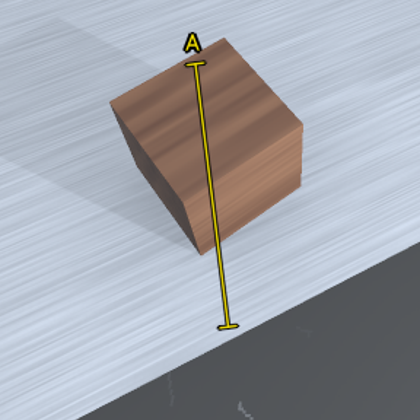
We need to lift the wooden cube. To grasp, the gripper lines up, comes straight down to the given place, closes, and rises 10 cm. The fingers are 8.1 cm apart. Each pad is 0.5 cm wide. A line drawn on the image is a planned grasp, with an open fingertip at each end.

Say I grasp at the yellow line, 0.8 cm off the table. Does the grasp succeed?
Yes
